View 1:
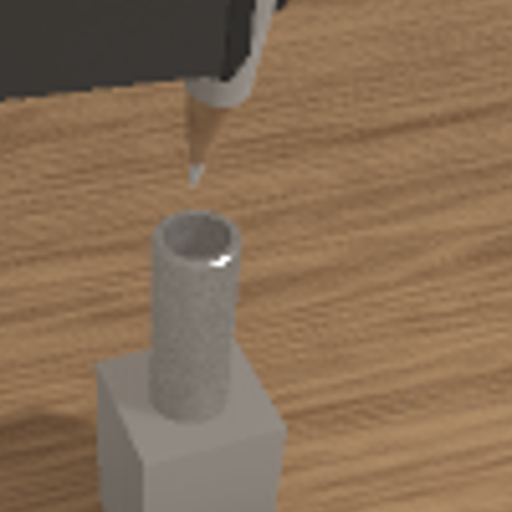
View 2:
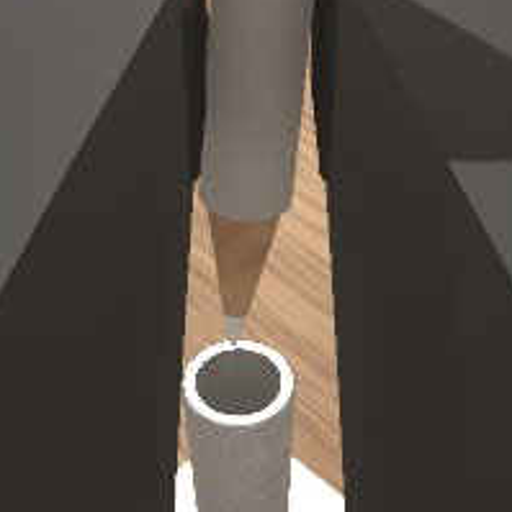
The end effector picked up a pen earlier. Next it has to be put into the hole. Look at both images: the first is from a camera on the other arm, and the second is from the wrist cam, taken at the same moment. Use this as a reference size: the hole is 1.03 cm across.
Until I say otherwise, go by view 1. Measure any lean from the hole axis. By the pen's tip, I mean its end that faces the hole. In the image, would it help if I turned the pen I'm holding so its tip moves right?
Yes
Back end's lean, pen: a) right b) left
a
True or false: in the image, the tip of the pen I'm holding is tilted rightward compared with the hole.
False
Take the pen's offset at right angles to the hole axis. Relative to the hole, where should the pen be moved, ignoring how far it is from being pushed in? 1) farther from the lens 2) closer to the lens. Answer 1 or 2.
2
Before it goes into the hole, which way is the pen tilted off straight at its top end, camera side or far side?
Camera side
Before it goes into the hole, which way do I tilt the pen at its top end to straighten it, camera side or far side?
Far side
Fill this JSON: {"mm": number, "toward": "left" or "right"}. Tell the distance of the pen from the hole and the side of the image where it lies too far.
{"mm": 1.1, "toward": "left"}
